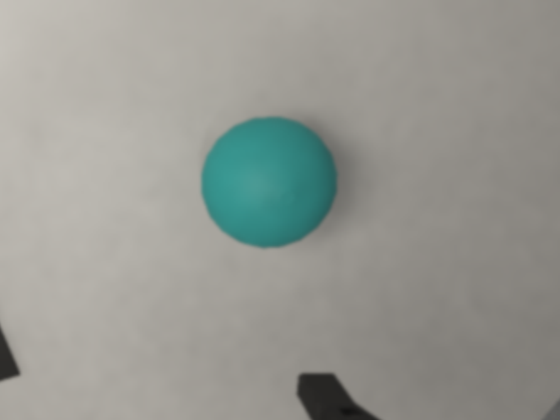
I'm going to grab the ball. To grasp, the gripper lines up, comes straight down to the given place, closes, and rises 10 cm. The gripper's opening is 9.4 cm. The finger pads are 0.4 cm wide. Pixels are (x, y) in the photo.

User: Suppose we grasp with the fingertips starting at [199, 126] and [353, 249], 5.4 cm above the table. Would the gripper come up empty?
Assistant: Yes
